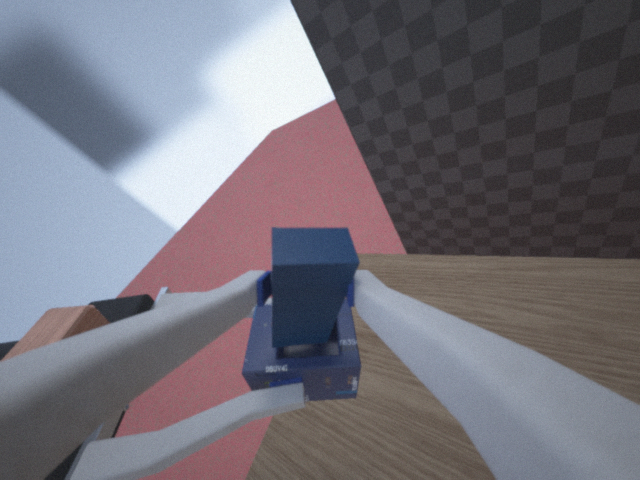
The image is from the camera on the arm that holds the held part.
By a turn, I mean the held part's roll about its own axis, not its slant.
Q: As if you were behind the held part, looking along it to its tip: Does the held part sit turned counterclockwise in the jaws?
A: Yes

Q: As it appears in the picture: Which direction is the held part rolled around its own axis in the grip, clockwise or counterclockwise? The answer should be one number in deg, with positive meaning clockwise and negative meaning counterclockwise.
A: -9.4

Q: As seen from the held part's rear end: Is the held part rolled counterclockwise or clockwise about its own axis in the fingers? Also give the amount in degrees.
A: Counterclockwise, 9.4°
